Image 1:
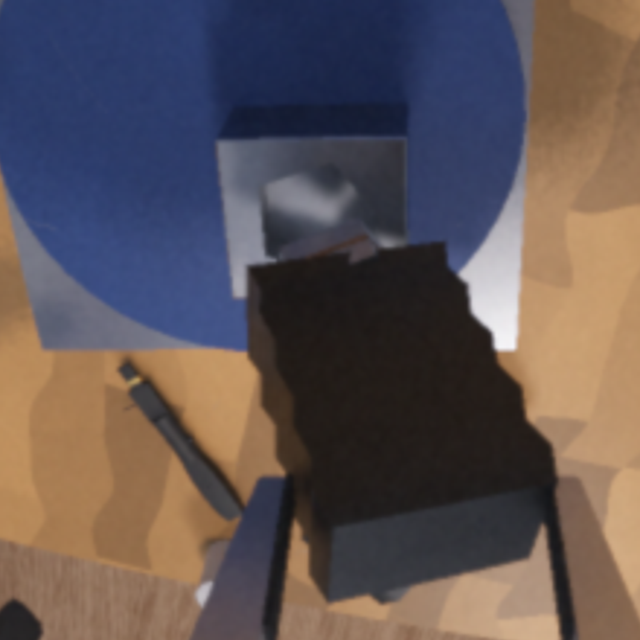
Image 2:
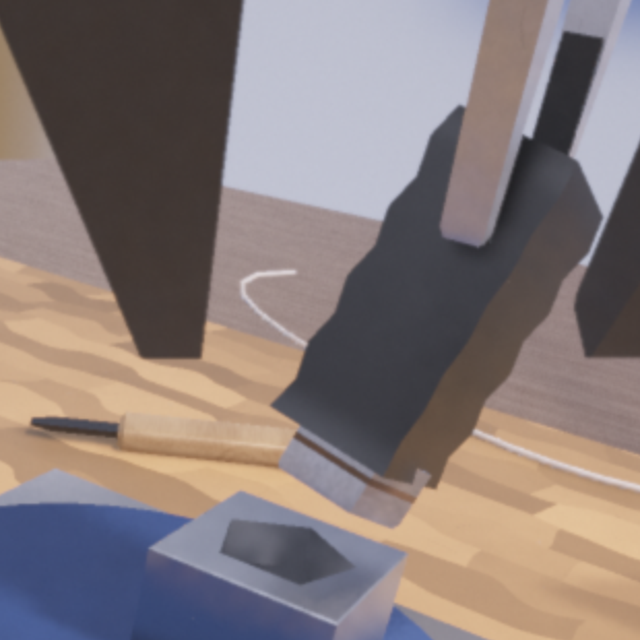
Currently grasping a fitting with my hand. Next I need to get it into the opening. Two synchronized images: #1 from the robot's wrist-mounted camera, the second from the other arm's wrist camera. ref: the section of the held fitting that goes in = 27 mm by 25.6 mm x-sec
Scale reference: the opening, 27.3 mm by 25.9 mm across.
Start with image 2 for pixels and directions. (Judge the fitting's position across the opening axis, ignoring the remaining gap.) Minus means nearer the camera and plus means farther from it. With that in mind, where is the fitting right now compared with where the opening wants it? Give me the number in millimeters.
+3 mm

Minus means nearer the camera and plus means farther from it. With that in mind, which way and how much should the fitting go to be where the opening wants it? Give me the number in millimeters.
-3 mm

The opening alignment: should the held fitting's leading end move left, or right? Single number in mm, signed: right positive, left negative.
-6

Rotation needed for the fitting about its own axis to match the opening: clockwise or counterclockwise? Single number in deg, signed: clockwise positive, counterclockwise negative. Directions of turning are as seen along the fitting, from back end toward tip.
-5

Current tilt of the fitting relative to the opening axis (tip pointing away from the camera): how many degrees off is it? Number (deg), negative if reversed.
-14

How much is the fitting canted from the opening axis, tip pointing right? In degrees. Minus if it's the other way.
-17

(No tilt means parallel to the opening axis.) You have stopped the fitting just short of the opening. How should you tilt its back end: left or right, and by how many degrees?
Left, 17°
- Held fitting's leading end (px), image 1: (332, 269)
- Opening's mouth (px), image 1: (315, 221)
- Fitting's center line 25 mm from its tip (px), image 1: (365, 354)
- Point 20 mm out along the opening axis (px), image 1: (305, 266)
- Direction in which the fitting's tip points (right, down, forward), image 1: [-0.31, -0.71, 0.63]
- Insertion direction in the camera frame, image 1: [0.00, -0.59, 0.81]
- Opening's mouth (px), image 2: (283, 549)
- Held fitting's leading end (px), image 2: (330, 492)
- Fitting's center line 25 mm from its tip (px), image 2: (402, 378)
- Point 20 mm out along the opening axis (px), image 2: (307, 454)
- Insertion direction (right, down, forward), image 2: [-0.16, 0.88, 0.44]
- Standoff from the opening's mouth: 13 mm
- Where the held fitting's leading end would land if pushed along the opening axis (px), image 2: (315, 551)
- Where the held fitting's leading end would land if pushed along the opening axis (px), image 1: (337, 241)

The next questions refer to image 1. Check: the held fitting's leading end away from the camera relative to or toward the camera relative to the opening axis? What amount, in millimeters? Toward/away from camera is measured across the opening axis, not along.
Away, 4 mm

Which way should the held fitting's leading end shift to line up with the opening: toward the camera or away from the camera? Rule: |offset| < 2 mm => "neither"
Toward

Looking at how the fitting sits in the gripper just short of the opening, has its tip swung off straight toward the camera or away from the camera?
Its tip has swung 9° toward the camera.

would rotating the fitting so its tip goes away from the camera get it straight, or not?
yes
